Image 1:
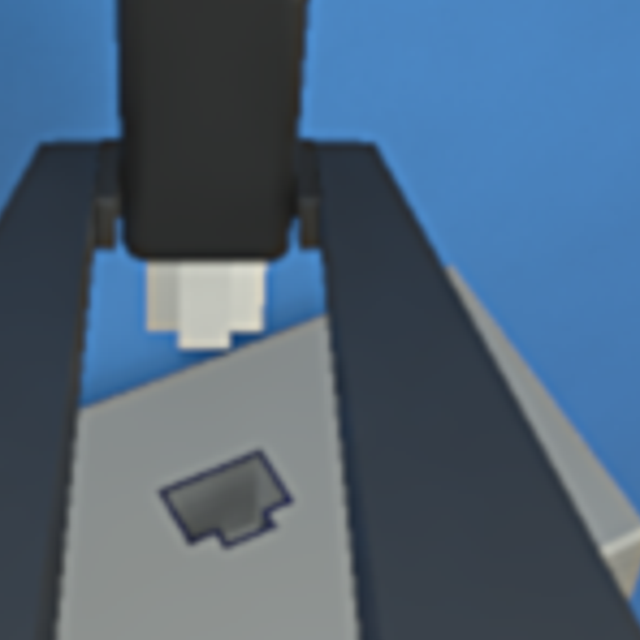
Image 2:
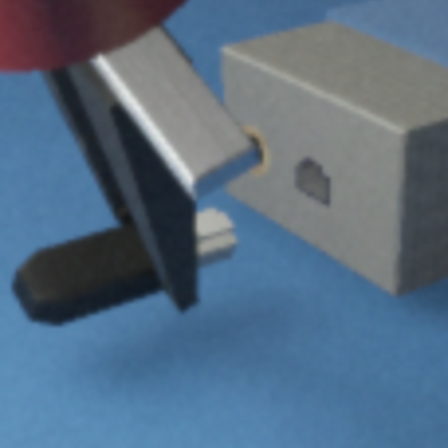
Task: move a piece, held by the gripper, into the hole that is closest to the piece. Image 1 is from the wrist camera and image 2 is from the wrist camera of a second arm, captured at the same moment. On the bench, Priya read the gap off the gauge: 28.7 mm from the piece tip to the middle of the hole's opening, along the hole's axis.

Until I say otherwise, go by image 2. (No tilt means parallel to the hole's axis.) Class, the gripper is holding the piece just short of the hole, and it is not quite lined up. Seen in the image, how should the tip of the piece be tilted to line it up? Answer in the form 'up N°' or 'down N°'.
up 2°
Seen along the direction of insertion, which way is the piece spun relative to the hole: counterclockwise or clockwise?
It's spun clockwise.
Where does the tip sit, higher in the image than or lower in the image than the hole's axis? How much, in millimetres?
Lower, 4.8 mm
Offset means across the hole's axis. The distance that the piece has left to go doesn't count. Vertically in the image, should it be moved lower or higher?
Higher
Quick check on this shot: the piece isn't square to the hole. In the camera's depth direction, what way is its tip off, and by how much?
Away from the camera, 2°
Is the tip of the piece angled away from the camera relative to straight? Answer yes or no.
yes
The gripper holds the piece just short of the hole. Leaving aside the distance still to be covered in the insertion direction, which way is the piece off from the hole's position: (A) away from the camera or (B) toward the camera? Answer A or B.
A
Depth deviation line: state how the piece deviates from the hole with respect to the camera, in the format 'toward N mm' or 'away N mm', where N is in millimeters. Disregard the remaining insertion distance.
away 3.0 mm
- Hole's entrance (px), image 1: (225, 496)
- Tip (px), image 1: (204, 305)
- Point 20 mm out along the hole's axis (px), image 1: (228, 394)
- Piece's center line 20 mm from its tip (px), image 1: (207, 183)
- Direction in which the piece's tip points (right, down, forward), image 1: [-0.01, 0.67, 0.74]
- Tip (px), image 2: (223, 233)
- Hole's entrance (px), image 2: (313, 183)
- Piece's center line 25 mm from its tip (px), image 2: (139, 259)
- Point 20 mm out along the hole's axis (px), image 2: (251, 203)
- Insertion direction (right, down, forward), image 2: [0.83, -0.37, 0.41]
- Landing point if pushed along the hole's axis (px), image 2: (313, 202)
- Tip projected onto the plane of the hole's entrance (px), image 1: (203, 460)
